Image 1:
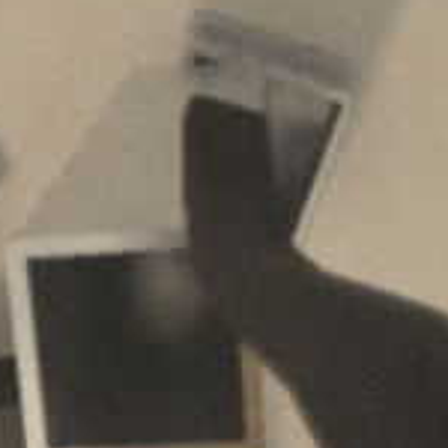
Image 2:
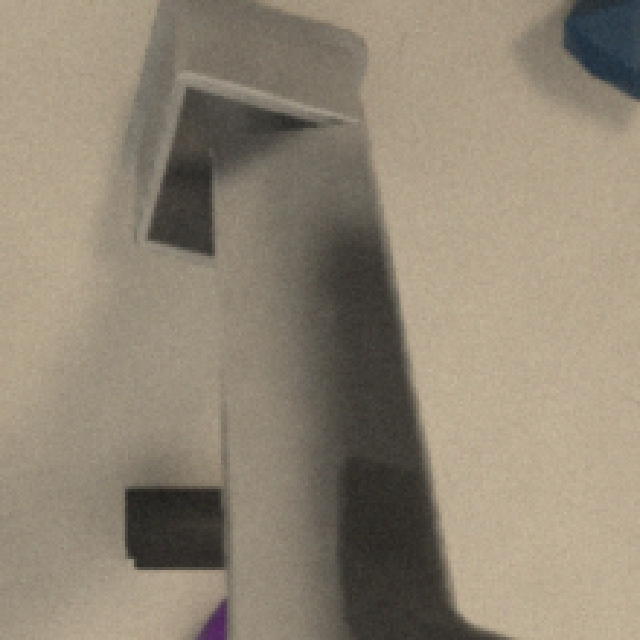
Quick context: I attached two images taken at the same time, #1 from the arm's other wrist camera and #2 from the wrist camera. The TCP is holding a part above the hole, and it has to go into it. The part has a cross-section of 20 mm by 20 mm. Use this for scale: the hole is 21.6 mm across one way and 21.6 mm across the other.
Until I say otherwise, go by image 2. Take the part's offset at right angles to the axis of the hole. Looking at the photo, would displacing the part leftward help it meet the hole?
Yes
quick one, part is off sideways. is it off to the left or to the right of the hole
to the right
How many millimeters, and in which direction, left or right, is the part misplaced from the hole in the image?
6.2 mm, right
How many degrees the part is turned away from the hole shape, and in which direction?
23° counterclockwise
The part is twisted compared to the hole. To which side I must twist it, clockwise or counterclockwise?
Clockwise
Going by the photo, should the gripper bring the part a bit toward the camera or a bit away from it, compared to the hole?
A bit toward the camera, 2.4 mm.
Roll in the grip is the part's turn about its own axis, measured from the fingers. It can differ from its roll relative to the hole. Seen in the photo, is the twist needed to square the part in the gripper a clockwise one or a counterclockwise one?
It's a clockwise twist.
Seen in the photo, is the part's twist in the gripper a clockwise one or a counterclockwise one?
It's a counterclockwise twist.
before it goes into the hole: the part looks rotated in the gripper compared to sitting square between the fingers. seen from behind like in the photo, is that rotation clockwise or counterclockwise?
counterclockwise
